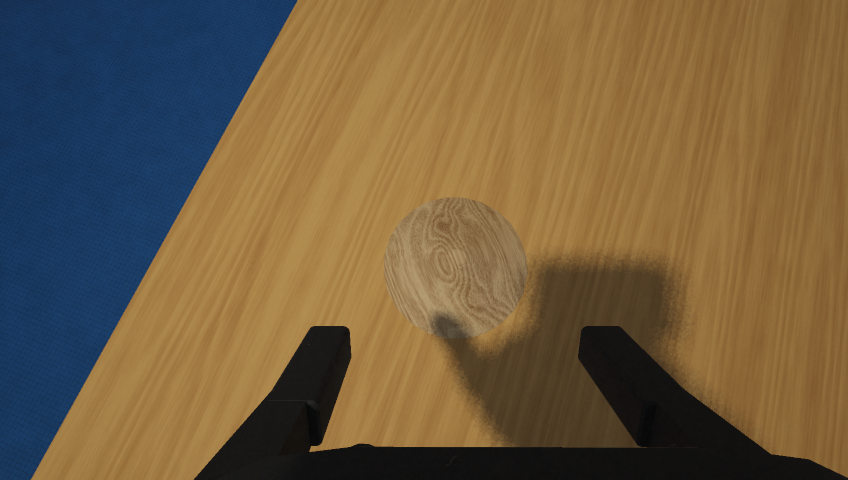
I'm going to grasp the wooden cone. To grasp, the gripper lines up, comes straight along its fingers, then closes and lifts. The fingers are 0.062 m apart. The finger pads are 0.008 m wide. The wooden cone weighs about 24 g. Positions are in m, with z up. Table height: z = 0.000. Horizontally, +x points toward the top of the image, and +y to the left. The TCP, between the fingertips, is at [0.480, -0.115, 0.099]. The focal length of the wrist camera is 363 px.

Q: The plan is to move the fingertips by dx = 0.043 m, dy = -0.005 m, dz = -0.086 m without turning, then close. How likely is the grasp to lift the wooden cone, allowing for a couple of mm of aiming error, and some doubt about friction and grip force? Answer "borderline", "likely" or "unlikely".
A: unlikely
